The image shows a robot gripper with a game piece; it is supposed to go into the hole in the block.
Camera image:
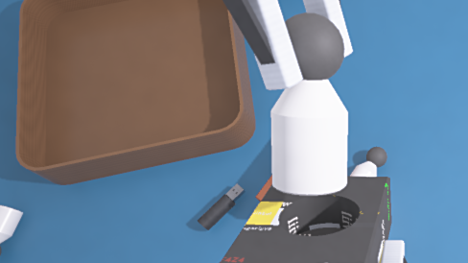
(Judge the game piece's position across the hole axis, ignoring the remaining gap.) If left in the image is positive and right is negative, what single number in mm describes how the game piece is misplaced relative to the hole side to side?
+1.7 mm

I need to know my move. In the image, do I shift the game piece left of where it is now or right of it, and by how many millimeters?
Right of it, 1.7 mm

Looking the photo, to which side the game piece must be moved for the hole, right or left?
Right

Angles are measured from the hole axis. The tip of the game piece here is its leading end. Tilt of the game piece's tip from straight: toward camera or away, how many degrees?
Toward, 10°

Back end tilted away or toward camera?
away

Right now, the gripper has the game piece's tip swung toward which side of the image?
Left

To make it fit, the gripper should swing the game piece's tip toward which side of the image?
Right

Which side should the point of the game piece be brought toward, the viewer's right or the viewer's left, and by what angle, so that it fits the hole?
The viewer's right, 6°

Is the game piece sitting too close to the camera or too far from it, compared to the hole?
Too close
